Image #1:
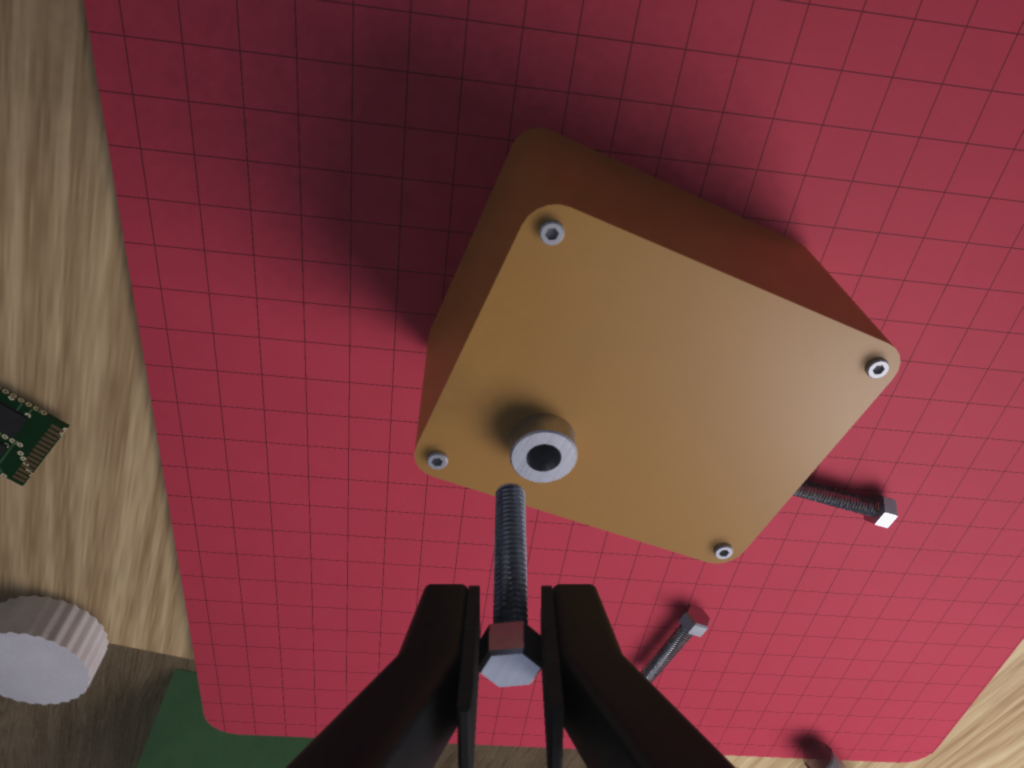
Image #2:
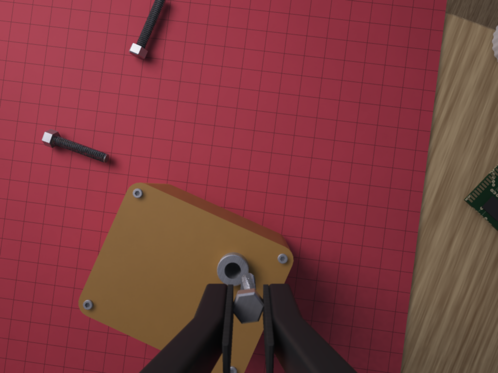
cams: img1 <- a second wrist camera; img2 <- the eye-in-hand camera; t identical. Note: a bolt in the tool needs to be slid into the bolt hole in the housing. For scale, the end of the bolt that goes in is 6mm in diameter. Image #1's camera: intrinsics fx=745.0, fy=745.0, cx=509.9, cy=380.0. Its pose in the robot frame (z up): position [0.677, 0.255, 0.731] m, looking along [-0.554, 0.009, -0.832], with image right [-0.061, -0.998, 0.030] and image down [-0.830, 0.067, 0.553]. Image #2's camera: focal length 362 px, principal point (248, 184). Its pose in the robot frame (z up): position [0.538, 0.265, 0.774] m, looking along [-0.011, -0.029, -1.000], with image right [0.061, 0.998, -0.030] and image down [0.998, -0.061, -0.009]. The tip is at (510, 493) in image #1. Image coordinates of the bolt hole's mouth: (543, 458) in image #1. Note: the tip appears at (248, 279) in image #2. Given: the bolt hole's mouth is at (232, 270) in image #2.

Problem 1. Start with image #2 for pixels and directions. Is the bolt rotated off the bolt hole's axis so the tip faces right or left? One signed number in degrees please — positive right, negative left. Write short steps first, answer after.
Tip at (248, 279)
30 mm back along its center line: (248, 299)
If it were straight, that would be at (245, 301)
The difference has a component of 2.6 px right
At about 2.93 px/mm, that's 2.6 / 2.93 = 0.9 mm
Its tail end leans asin(0.9 / 30) = 2° that way, so its tip points left
So: -2
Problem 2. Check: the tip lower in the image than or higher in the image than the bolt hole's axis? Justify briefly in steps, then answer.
Tip at (248, 279), bolt hole at (232, 270)
Gap along the axis ≈ 11.9 mm
Pushed straight in, it lands at (248, 273)
Its miss has a component of 2.2 px down in the image
Scale that way ≈ 2.19 px/mm
Offset = 2.2 / 2.19 = 1.0 mm
So: lower
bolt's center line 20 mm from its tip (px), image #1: (510, 571)
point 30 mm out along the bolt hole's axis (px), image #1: (554, 564)
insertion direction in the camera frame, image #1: [-0.03, -0.55, 0.83]
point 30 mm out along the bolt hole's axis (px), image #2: (226, 289)
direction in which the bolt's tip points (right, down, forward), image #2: [0.00, 0.03, 1.00]
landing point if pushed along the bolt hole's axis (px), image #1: (508, 455)
